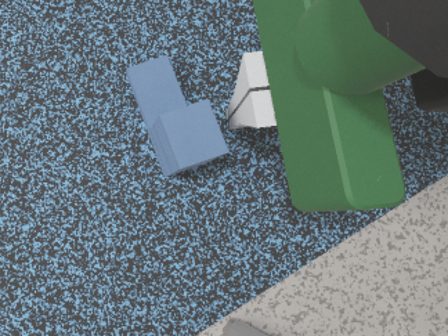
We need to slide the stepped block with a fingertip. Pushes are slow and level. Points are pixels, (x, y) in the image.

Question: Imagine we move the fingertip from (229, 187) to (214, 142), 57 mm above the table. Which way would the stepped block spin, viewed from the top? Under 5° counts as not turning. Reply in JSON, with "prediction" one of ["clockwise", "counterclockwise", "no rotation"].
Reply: {"prediction": "counterclockwise"}
